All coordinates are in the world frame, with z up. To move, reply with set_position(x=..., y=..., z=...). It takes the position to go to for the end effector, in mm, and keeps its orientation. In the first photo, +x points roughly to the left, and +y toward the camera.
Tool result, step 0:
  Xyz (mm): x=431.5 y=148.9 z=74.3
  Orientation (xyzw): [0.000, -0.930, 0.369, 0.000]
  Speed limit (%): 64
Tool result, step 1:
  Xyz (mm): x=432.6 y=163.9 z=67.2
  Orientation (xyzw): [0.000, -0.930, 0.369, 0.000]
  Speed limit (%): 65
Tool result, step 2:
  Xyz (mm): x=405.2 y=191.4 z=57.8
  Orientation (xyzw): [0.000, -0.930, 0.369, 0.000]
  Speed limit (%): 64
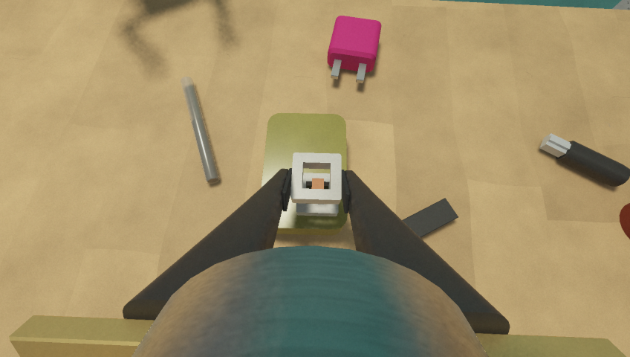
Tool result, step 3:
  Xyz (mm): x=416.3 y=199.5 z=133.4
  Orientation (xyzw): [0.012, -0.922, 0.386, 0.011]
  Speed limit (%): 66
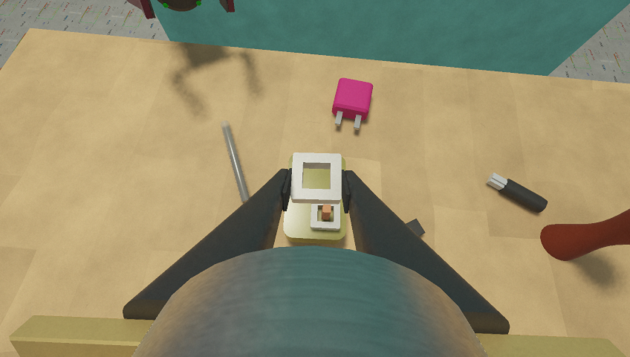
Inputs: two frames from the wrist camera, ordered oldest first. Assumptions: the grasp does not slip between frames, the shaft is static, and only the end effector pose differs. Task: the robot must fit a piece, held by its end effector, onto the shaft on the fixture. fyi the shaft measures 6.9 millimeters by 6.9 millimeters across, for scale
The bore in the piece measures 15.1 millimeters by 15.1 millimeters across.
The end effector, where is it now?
x=416.3 y=199.5 z=133.4
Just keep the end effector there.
set_position(x=416.3, y=199.5, z=133.4)
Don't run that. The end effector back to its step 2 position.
set_position(x=405.2, y=191.4, z=57.8)
